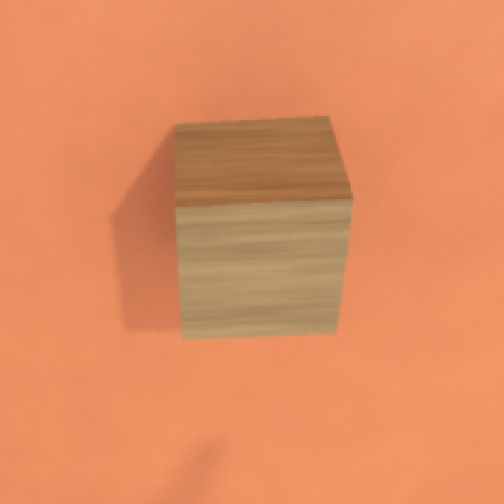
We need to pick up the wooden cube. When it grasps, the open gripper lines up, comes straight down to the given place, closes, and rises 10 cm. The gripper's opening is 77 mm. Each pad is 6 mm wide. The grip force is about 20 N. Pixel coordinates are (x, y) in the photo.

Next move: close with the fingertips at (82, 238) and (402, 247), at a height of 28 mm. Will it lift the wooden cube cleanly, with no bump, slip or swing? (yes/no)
yes
